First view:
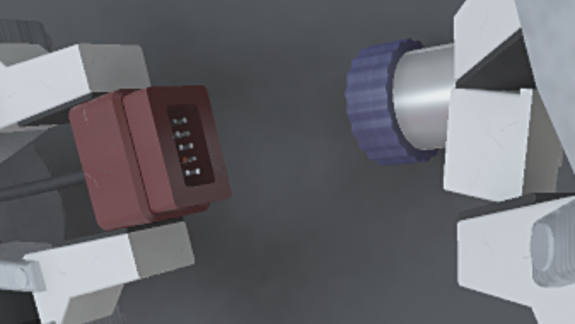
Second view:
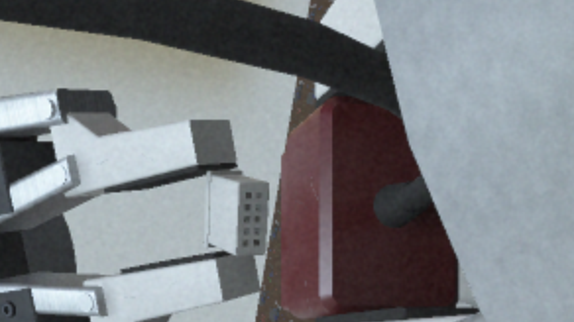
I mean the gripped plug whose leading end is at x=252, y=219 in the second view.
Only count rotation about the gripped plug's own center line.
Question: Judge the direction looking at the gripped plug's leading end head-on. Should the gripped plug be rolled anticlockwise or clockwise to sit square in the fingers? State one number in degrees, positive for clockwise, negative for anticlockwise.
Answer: -8
